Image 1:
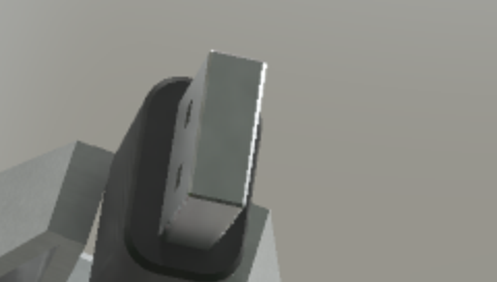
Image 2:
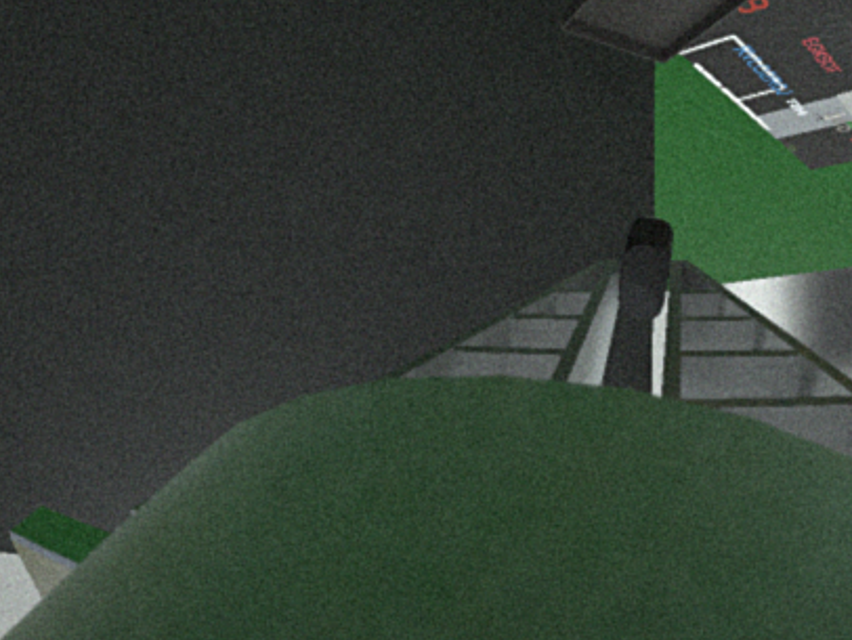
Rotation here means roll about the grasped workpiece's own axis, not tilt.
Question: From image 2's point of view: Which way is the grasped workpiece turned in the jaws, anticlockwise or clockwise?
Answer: clockwise
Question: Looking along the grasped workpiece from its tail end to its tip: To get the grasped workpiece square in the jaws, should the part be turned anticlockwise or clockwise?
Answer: anticlockwise
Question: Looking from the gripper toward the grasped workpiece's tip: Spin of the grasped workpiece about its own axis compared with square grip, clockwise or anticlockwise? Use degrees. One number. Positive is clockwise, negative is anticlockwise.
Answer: 8
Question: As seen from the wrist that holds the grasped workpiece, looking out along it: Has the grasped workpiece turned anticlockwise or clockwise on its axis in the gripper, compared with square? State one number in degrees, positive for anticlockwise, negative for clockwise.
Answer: -8
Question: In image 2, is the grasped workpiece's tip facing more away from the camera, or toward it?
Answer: away
